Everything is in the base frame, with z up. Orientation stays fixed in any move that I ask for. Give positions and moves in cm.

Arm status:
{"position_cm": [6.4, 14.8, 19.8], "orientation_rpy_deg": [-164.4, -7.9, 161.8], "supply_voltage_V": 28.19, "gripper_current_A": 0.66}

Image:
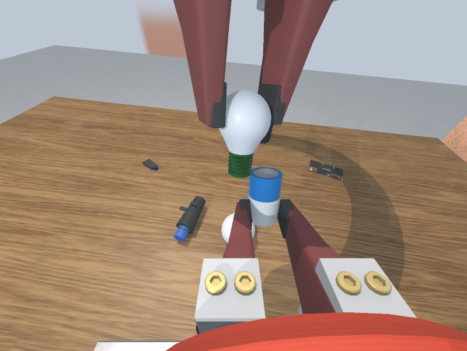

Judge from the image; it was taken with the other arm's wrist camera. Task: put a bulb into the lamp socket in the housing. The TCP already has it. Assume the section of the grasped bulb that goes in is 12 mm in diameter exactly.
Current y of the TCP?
14.8
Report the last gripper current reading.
0.66 A
